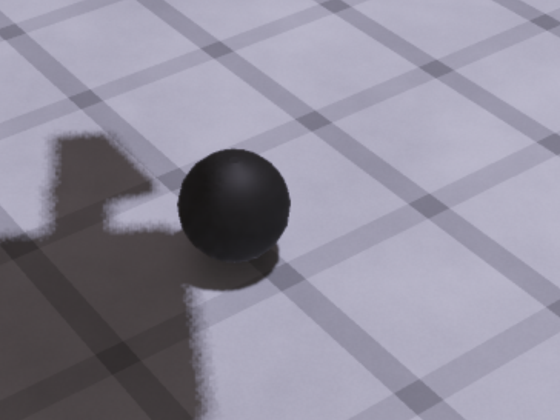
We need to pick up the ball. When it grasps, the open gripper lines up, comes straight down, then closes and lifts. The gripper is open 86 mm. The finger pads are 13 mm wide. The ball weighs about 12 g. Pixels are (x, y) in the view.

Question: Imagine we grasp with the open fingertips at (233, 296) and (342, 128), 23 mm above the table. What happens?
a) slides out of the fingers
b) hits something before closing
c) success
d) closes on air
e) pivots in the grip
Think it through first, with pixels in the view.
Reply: Way in: clear.
The fingers overlap it by 5 mm from their tips.
They meet a corner or a slope.
That's too steep for friction to hold.
Answer: a
